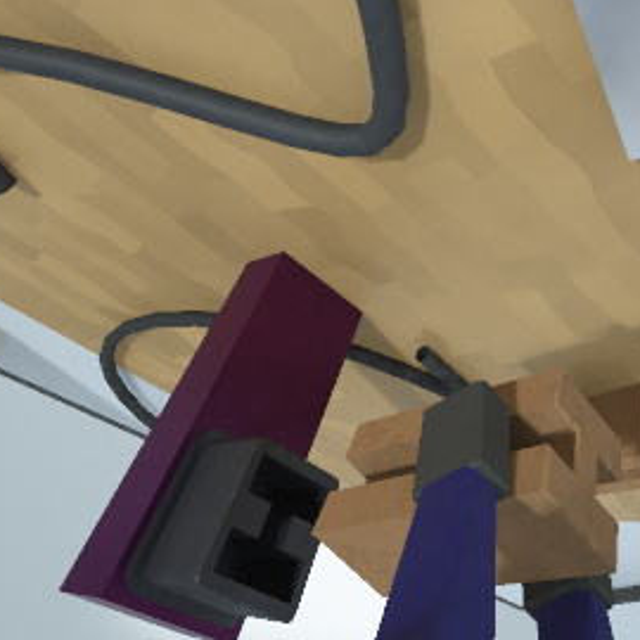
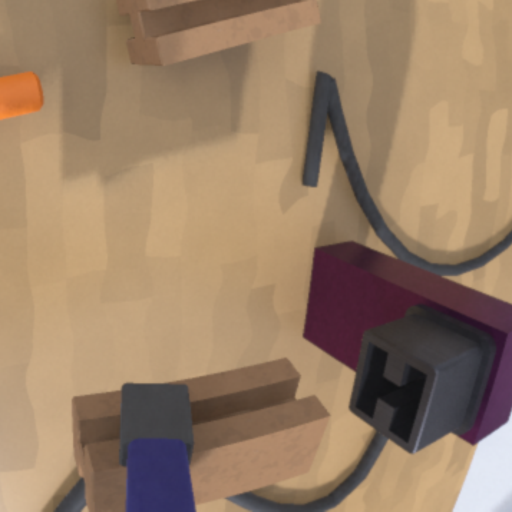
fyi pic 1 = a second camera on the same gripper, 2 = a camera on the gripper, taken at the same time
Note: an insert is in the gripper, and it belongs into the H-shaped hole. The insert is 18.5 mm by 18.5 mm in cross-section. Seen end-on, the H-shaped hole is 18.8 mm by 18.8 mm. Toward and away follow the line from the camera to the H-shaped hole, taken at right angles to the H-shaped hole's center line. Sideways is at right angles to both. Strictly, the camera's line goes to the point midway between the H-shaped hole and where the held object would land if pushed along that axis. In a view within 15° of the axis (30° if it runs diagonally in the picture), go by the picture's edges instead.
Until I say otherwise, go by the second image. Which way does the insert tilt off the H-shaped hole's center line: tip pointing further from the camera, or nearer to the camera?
Nearer
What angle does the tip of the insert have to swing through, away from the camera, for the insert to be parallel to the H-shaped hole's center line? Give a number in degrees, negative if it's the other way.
7
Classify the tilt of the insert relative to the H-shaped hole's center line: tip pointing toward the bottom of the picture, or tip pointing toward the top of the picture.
Down
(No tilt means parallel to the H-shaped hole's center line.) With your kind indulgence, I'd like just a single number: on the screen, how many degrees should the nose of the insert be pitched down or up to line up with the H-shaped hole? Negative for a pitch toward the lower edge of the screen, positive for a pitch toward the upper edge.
+3°
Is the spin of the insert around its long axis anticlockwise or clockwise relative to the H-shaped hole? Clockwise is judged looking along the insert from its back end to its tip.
Clockwise
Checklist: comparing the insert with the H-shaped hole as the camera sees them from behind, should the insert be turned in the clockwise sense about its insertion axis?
No
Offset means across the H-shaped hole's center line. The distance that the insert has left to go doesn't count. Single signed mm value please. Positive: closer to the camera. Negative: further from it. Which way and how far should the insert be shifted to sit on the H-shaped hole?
2
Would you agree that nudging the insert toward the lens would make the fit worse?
No
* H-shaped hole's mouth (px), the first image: [276, 526]
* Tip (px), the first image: [368, 506]
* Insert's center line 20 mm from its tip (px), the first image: [453, 489]
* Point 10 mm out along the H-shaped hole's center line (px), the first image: [310, 528]
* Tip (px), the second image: [299, 415]
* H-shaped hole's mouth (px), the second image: [388, 392]
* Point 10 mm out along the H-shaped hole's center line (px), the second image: [357, 405]
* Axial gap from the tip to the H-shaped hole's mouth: 23 mm
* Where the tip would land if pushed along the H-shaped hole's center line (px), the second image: [378, 385]
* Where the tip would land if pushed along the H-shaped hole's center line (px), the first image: [285, 505]
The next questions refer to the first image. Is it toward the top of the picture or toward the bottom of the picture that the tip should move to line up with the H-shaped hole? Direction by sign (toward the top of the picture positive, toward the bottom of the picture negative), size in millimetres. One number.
-3
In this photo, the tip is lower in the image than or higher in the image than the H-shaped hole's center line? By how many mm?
Higher, 3 mm
